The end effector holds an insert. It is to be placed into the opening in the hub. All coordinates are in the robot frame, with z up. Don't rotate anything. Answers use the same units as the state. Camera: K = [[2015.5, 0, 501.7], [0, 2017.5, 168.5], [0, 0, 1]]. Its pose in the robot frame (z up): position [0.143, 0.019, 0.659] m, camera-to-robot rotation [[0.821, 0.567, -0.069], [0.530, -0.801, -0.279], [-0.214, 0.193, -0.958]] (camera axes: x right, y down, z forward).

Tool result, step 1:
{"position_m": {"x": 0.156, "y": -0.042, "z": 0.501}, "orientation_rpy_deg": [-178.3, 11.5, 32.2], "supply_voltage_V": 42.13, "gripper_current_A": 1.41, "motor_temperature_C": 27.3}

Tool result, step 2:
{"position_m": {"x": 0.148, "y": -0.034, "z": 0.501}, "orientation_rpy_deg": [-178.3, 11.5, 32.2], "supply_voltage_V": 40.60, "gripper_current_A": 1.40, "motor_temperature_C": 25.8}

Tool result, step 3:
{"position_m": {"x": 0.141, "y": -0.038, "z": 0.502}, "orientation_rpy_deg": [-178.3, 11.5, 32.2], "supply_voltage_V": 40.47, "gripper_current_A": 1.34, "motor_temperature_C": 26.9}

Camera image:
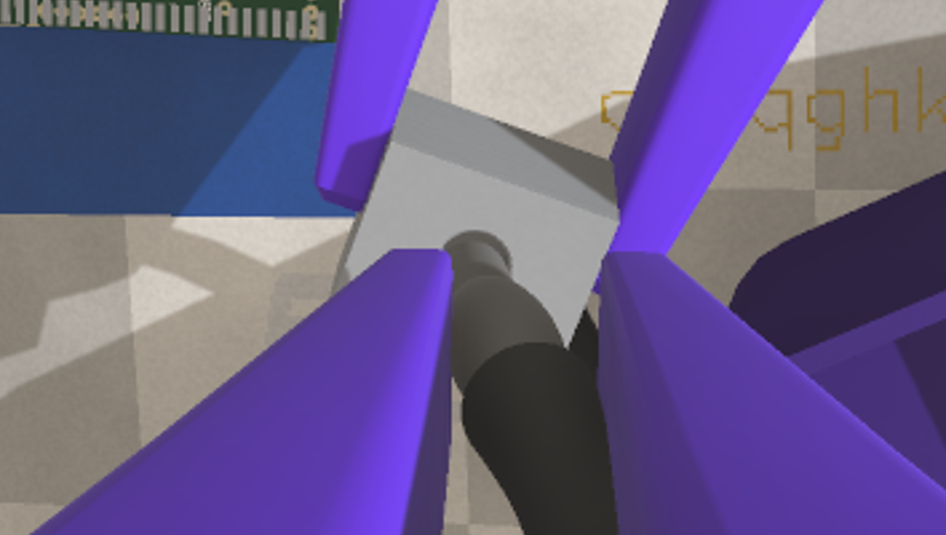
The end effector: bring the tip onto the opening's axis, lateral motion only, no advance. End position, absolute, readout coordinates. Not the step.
{"x": 0.143, "y": -0.041, "z": 0.502}
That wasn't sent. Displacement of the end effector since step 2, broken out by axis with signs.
{"x": -0.007, "y": -0.004, "z": 0.001}
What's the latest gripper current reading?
1.34 A
